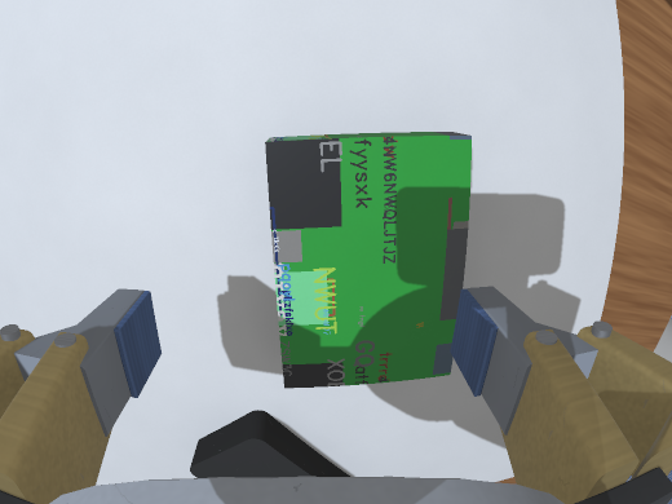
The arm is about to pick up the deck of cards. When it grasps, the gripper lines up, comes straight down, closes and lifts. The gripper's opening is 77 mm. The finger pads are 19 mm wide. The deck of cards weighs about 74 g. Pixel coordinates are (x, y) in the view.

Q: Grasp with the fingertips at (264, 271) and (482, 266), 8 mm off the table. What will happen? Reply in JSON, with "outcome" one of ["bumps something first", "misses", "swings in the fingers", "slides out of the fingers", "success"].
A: {"outcome": "success"}
